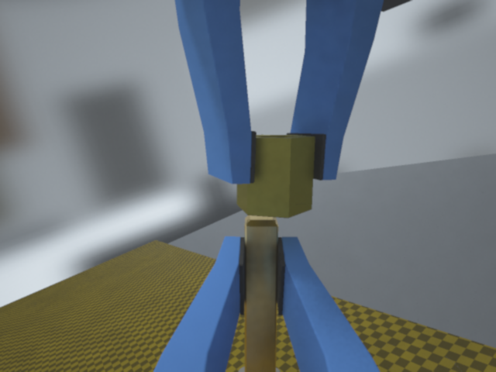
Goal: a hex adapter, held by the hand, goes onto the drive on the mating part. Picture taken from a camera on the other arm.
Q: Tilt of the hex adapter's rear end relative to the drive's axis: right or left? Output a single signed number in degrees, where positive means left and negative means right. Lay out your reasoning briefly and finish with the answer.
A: Leading end at (273, 207)
20 mm back along its center line: (274, 154)
If it were straight, that would be at (274, 154)
The difference has a component of 0.1 px right
At about 2.72 px/mm, that's 0.1 / 2.72 = 0.0 mm
Its rear end leans asin(0.0 / 20) = 0° that way
So: 0
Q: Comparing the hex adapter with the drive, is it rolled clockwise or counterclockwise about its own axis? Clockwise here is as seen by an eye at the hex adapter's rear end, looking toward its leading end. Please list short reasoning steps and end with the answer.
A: Across its leading end, its midline runs from (241, 210) to (303, 204)
Matched to the drive, that would run from (240, 207) to (306, 207)
So it's rolled about 17° counterclockwise
So: counterclockwise
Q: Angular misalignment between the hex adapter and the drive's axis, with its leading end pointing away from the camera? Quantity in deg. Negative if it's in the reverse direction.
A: 2
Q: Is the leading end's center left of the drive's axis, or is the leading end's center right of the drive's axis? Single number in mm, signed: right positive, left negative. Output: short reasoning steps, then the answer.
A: Leading end at (273, 207), drive at (261, 216)
Gap along the axis ≈ 4.2 mm
Pushed straight on, it lands at (273, 218)
Its miss has a component of 12.0 px right
Scale that way ≈ 2.59 px/mm
Offset = 12.0 / 2.59 = 4.6 mm
So: 4.6
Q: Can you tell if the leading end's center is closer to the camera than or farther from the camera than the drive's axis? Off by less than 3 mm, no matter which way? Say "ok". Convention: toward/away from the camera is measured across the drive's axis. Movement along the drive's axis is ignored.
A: ok
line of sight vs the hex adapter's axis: 74°
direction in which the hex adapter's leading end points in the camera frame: [0.00, 0.98, 0.20]
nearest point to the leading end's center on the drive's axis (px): (261, 206)
